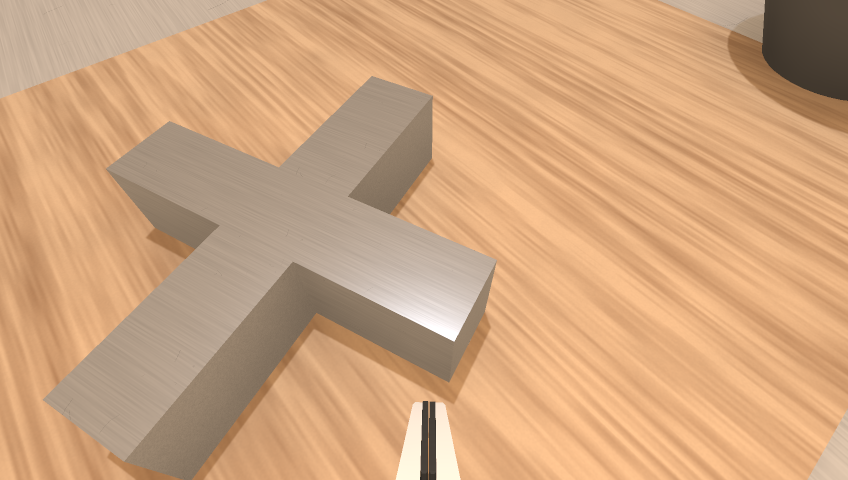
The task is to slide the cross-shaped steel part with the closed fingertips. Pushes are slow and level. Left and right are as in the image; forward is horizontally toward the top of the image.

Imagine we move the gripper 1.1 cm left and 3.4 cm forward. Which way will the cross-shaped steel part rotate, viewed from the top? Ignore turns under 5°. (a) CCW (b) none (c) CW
a
